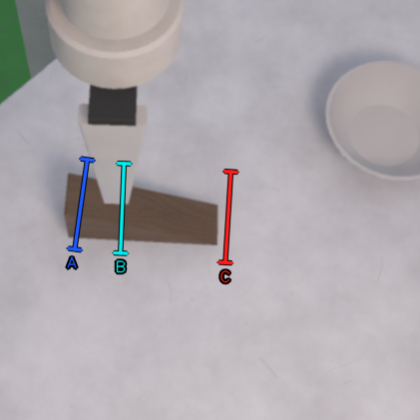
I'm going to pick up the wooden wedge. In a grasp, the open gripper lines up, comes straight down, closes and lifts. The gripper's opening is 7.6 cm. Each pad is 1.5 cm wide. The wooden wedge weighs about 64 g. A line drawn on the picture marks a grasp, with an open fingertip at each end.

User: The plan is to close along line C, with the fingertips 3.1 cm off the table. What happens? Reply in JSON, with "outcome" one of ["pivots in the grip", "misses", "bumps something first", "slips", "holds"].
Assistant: {"outcome": "misses"}
